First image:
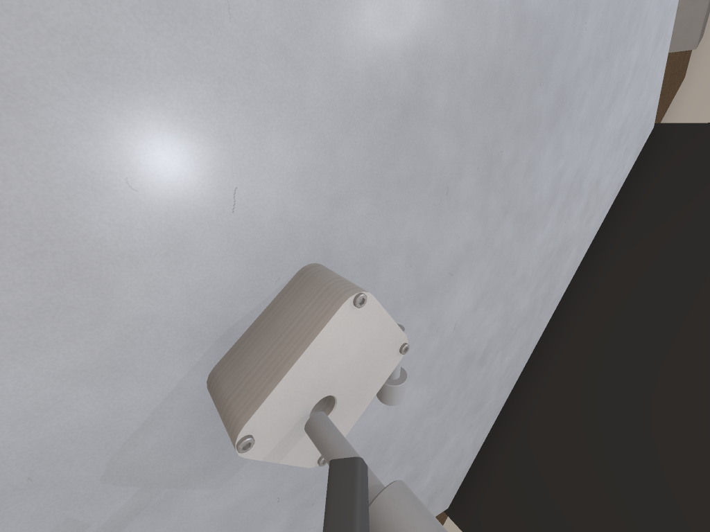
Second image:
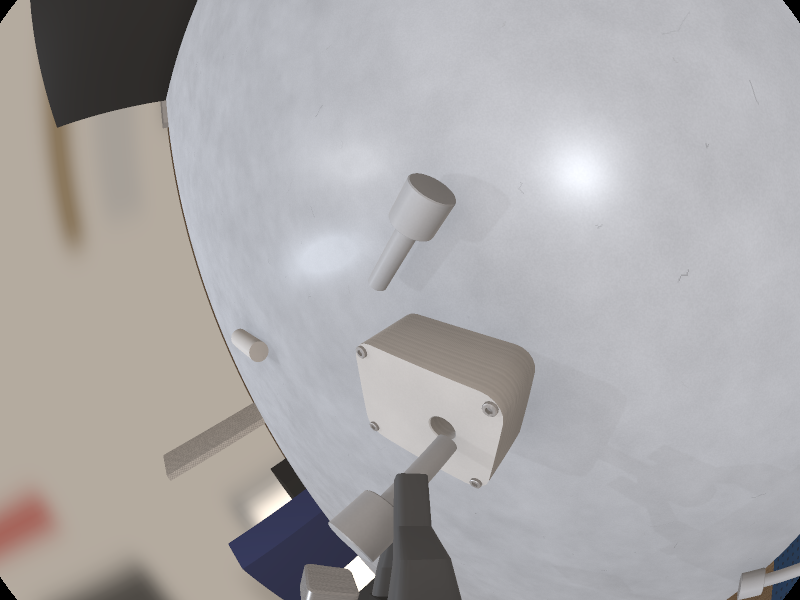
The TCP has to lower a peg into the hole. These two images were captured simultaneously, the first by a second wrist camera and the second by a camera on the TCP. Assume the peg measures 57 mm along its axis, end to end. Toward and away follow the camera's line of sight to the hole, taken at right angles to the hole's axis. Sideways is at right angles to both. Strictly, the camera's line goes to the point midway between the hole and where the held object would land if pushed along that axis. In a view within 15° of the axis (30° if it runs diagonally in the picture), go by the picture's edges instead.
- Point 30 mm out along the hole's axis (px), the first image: (371, 468)
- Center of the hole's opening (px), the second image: (442, 428)
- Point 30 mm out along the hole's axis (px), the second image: (395, 477)

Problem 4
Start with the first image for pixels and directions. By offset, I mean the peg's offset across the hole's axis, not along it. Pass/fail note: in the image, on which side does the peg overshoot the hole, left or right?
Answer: Left

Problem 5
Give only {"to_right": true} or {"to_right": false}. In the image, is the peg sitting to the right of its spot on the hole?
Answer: {"to_right": false}
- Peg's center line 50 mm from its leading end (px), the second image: (363, 530)
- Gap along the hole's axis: 2.9 mm
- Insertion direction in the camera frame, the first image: [-0.64, -0.34, 0.69]
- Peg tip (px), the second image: (446, 443)

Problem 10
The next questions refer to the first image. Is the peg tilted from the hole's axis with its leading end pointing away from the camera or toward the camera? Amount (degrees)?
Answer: Away, 1°
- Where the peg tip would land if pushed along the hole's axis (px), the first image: (311, 417)

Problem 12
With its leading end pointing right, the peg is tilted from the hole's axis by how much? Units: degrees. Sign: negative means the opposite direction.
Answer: 0
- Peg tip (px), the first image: (315, 422)
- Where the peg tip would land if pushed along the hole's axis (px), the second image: (450, 438)

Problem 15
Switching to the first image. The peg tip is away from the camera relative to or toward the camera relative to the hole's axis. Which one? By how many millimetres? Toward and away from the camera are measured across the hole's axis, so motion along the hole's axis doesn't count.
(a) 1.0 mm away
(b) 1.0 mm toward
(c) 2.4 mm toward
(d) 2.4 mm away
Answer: c
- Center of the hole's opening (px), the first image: (323, 410)
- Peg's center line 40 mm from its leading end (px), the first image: (384, 514)

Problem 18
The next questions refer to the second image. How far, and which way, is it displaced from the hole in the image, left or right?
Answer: 5.6 mm right

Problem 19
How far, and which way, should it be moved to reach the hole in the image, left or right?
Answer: 5.6 mm left
